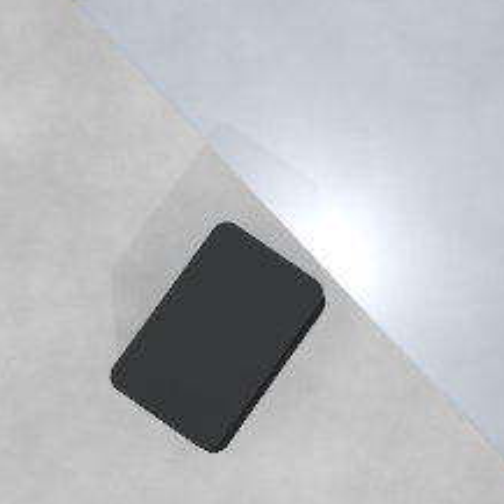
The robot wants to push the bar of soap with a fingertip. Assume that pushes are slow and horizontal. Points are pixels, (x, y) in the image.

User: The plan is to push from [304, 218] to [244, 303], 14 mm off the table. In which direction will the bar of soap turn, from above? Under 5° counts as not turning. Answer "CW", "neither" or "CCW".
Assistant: neither
